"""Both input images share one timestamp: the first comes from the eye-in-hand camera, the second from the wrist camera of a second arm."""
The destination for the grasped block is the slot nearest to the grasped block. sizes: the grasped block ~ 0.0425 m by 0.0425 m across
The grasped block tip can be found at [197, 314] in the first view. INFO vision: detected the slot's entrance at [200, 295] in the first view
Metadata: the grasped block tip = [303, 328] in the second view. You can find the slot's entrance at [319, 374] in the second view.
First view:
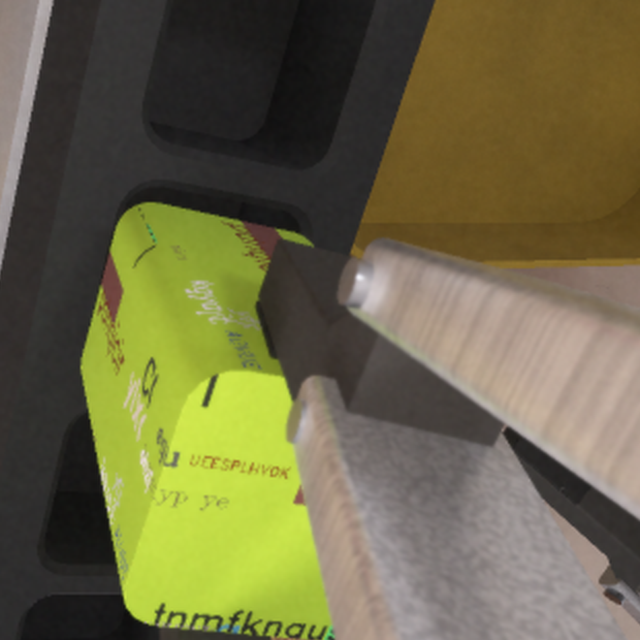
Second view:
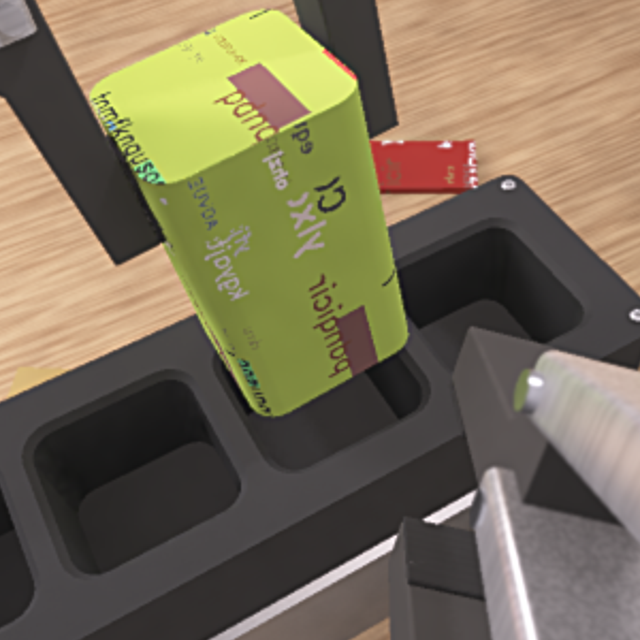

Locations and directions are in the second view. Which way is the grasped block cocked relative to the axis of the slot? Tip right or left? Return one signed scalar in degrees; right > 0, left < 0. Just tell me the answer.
+7

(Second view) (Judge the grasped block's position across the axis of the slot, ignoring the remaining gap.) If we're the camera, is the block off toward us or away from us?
away from us

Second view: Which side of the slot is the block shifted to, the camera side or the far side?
The far side, 5.5 mm.

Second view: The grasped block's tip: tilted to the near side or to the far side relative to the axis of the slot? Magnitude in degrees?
Near side, 6°

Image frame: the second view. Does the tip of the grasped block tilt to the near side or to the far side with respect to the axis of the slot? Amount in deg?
Near side, 6°
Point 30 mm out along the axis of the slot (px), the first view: [255, 348]
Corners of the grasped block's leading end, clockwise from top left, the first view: [124, 195], [325, 239], [260, 416], [74, 386]
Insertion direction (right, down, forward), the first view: [-0.30, -0.40, 0.87]
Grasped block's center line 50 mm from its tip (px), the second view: [245, 168]
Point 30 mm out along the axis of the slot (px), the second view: [308, 302]
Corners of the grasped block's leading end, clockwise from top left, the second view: [197, 318], [336, 245], [418, 339], [263, 426]
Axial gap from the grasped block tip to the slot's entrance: 13.4 mm
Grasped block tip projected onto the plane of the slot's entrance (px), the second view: [308, 359]
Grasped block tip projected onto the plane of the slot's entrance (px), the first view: [176, 292]
